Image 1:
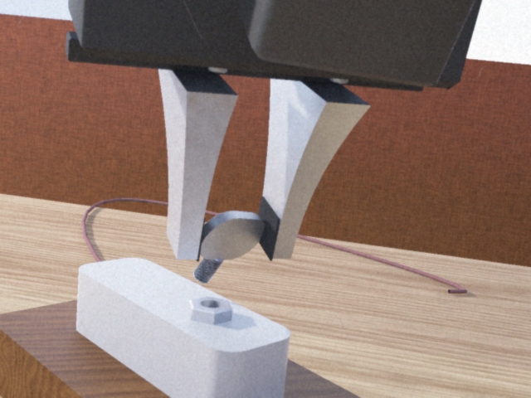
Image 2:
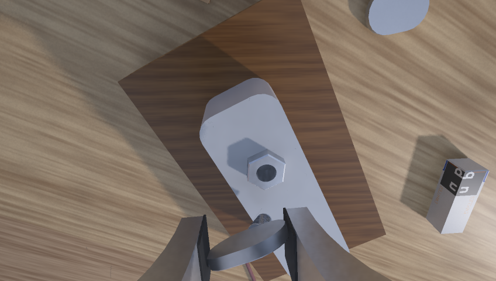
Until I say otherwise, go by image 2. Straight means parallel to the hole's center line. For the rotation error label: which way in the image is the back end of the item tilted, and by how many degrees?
Left, 18.0°
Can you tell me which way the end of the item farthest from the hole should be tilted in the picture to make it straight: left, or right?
Right
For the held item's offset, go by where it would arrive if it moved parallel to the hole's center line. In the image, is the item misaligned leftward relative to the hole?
Yes
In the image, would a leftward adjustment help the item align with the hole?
No
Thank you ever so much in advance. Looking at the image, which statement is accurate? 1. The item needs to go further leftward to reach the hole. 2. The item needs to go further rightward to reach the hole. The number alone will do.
2
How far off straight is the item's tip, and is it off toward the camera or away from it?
25.5°, away from the camera
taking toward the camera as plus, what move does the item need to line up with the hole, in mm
+18.2 mm
